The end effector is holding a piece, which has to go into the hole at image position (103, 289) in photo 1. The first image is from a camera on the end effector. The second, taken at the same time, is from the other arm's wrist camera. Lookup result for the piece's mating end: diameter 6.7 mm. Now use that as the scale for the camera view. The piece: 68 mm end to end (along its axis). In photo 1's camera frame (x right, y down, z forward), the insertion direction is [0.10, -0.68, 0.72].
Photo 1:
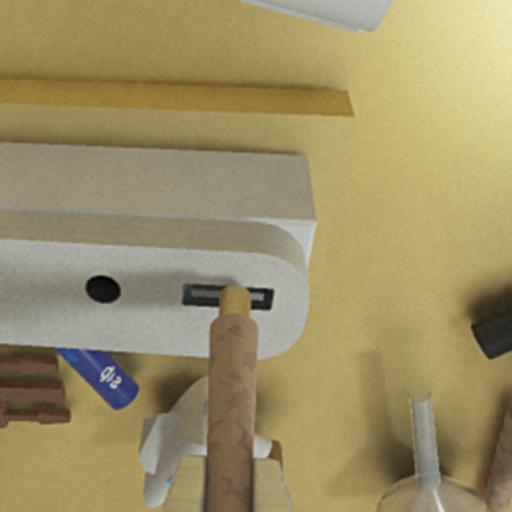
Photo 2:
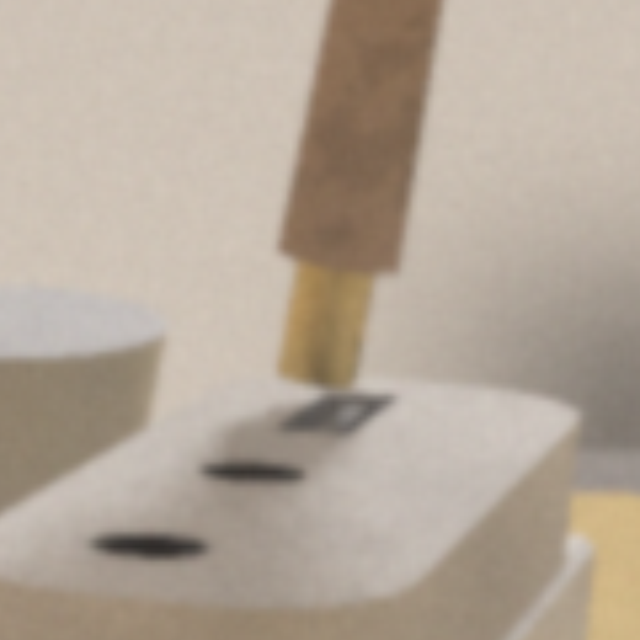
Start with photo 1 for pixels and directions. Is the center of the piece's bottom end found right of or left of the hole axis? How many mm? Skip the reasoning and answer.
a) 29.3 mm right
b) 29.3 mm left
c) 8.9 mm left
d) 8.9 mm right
a
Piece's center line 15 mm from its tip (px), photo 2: (349, 198)
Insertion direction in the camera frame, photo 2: [-0.04, 0.93, 0.36]
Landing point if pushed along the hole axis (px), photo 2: (313, 406)
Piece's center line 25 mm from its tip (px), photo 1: (232, 388)
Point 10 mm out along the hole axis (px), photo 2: (260, 338)
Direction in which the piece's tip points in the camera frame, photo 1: [0.10, -0.78, 0.62]

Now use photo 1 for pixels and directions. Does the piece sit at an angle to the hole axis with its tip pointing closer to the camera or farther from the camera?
Closer

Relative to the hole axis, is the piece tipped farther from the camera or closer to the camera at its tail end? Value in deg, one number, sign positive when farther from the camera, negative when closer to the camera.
8
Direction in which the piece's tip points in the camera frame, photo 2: [-0.16, 0.91, 0.39]
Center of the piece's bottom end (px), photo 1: (235, 295)
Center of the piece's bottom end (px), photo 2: (315, 380)
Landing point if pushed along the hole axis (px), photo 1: (235, 288)

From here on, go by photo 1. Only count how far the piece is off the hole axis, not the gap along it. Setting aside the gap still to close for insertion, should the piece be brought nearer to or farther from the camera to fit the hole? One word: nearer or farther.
farther

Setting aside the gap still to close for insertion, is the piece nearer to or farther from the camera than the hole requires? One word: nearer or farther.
nearer
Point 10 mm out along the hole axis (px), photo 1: (95, 318)
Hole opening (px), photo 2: (253, 472)
